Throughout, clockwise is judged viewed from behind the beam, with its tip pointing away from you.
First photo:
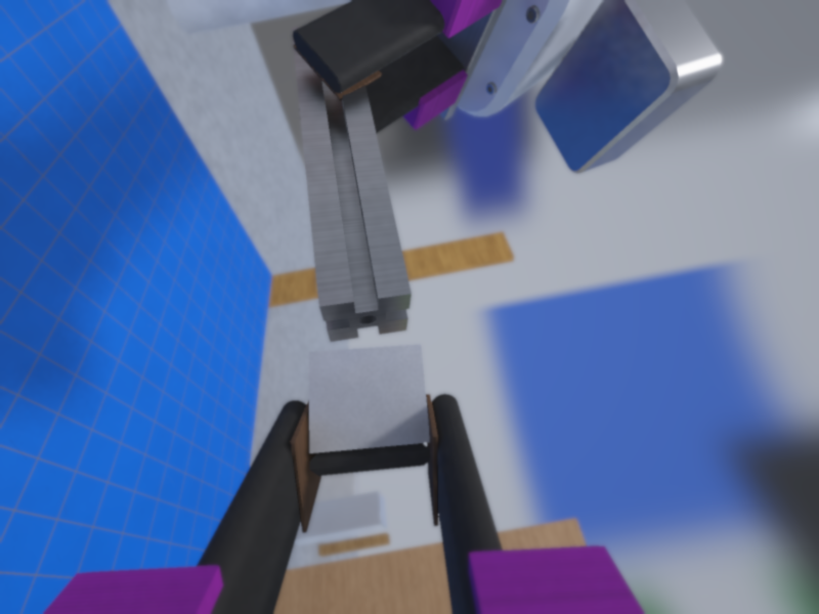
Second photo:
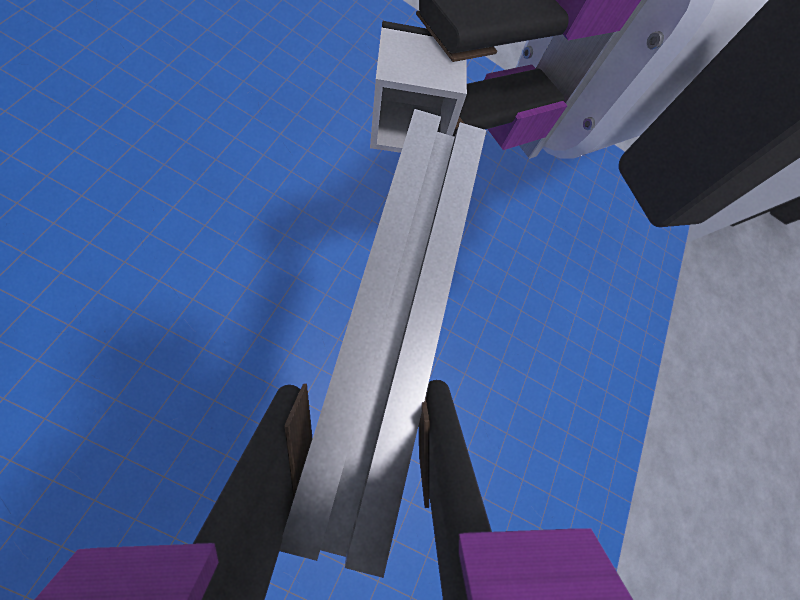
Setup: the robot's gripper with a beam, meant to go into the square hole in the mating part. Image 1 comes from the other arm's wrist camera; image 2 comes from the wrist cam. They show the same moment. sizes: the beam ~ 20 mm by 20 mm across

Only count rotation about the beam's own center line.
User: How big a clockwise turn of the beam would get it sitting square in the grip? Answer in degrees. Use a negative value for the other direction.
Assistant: -6

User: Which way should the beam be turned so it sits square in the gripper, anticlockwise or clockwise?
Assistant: anticlockwise
